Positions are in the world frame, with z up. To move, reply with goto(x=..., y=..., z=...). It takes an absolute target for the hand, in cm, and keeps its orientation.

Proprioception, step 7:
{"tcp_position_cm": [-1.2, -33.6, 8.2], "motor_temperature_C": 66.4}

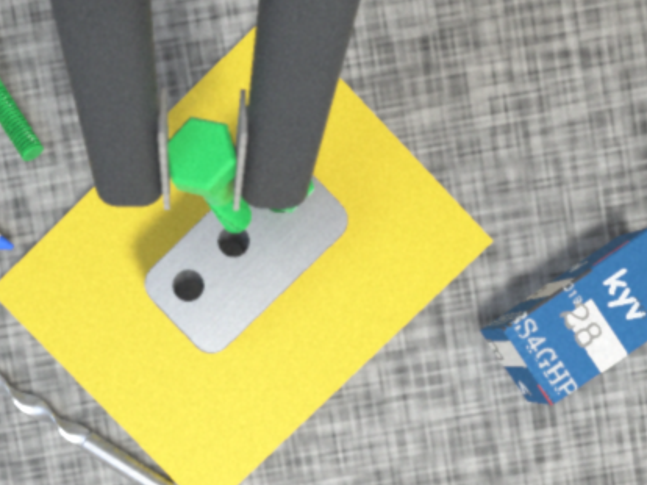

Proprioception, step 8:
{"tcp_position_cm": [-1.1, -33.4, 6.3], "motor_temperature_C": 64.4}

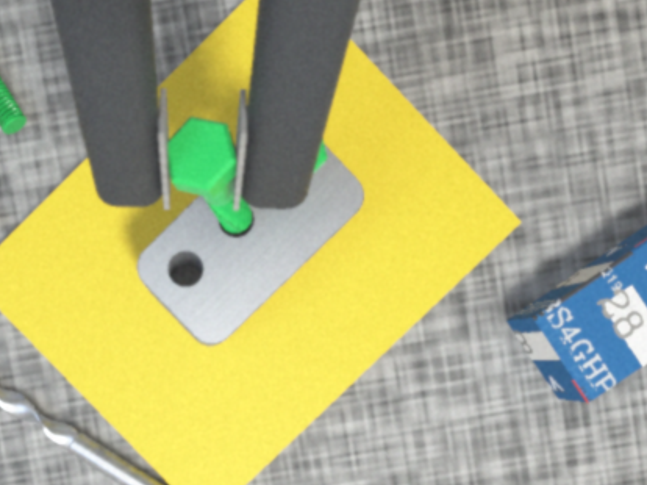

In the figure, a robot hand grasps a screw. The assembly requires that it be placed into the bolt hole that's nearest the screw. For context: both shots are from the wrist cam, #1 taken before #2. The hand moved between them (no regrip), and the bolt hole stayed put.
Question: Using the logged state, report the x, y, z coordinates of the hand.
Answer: [-1.1, -33.4, 6.3]
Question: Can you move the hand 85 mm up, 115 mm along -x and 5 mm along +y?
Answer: goto(x=-12.6, y=-32.9, z=14.8)
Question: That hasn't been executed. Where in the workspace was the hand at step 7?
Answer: [-1.2, -33.6, 8.2]
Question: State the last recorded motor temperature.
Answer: 64.4 C
